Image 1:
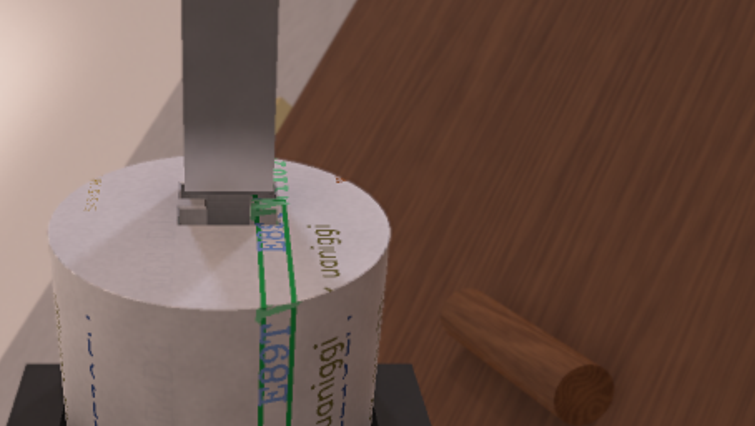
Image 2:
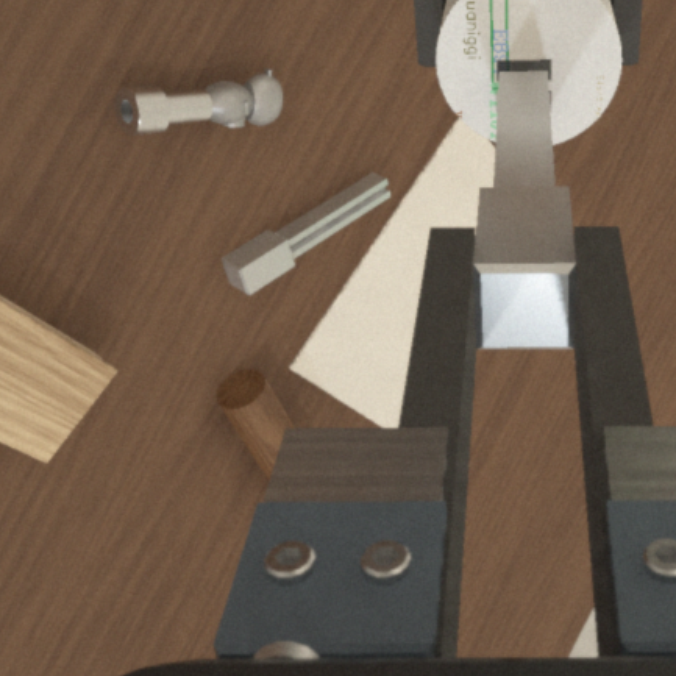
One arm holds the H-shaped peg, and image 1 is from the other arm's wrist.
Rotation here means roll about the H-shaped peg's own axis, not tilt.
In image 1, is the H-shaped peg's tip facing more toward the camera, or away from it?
away
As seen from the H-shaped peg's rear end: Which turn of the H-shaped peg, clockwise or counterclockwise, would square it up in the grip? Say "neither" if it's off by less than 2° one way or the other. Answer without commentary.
neither
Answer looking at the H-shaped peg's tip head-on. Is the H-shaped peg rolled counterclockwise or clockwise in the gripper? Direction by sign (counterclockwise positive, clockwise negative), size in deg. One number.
0
